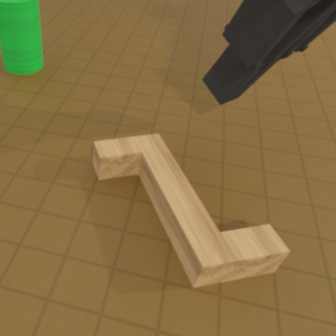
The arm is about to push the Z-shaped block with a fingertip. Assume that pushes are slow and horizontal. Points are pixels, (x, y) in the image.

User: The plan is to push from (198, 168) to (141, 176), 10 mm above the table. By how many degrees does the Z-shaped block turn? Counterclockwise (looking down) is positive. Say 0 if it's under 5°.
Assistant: 24
